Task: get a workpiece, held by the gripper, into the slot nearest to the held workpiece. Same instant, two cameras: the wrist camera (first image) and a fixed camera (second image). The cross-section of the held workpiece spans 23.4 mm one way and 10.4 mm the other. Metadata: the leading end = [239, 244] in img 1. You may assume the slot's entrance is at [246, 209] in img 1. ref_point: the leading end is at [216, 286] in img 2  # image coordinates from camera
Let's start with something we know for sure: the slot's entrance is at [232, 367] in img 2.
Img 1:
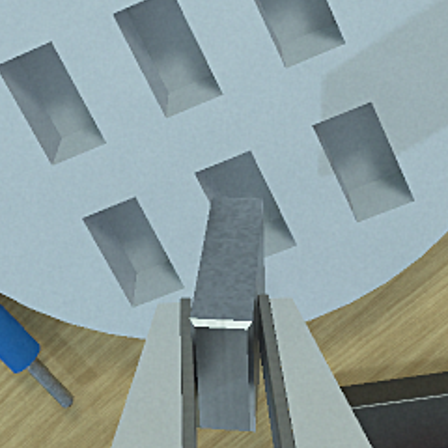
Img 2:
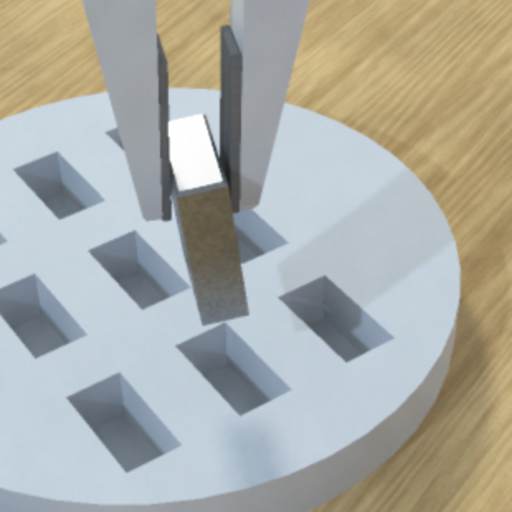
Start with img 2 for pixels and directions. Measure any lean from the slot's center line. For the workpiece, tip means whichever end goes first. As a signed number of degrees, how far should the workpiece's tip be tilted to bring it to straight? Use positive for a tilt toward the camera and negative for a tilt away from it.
+3.5°
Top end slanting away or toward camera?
toward
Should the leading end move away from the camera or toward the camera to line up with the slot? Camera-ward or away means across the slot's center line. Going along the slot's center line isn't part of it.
Toward
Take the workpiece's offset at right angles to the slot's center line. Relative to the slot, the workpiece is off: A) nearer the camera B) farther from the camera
B
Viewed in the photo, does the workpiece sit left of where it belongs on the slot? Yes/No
Yes
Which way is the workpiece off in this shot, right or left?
It's off to the left.
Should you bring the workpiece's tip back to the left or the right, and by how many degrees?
The left, 5.6°
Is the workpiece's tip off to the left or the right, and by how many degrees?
The right, 5.6°
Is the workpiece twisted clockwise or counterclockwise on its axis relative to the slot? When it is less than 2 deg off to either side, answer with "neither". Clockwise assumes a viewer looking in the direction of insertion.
Clockwise
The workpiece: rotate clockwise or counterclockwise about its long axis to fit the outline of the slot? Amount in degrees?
Counterclockwise, 22.3 deg
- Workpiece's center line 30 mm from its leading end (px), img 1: [227, 344]
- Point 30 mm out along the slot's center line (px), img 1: [252, 287]
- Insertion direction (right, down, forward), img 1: [0.04, -0.32, 0.95]
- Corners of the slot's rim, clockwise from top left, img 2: [175, 345], [225, 322], [292, 389], [239, 416]
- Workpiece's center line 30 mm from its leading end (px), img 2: [196, 184]
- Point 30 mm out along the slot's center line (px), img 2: [228, 268]
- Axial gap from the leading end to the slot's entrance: 21.5 mm
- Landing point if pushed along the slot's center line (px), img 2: [219, 355]
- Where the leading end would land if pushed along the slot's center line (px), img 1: [236, 192]
